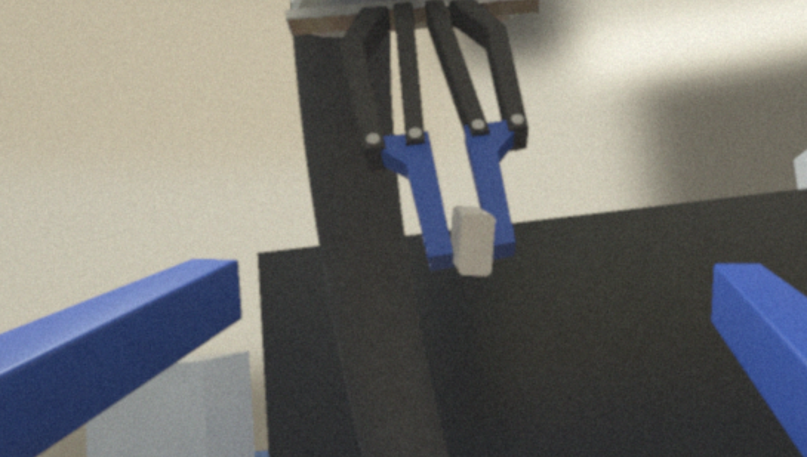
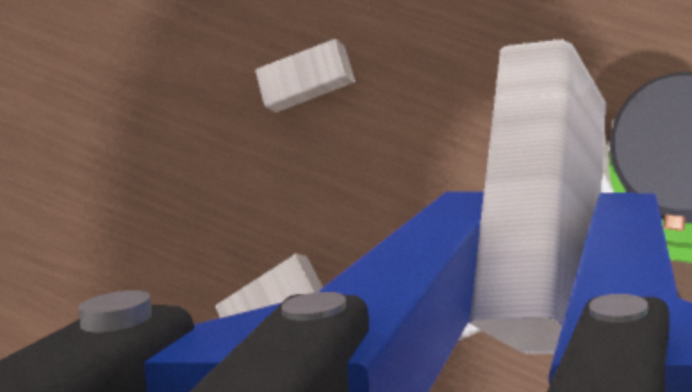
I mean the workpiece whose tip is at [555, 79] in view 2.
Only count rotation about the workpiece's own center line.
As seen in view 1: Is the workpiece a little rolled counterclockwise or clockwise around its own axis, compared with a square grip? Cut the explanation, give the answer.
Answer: Clockwise

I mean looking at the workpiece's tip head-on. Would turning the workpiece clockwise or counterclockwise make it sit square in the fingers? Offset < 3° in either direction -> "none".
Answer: Counterclockwise

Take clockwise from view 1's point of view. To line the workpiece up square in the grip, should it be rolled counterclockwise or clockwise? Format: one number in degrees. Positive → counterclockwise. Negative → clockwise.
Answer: +13.1

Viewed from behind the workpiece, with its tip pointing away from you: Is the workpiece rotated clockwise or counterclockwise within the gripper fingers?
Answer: Counterclockwise
